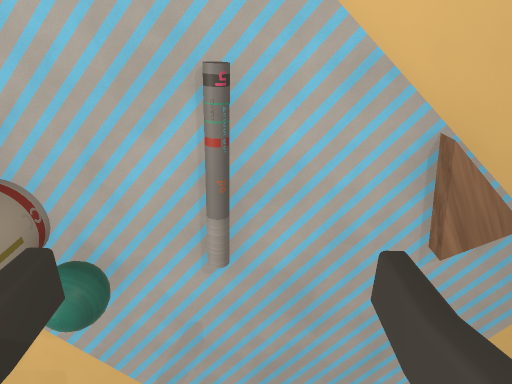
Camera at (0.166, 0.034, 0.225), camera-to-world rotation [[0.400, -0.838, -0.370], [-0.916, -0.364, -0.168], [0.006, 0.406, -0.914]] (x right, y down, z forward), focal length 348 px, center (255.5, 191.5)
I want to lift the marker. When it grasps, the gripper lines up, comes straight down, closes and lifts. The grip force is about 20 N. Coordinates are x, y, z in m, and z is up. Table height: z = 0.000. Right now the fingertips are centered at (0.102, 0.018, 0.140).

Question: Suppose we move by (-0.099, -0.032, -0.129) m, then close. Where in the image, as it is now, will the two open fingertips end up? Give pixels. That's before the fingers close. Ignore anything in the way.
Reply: (163, 280) and (287, 281)

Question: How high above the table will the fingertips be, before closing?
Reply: 0.010 m

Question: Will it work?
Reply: No.
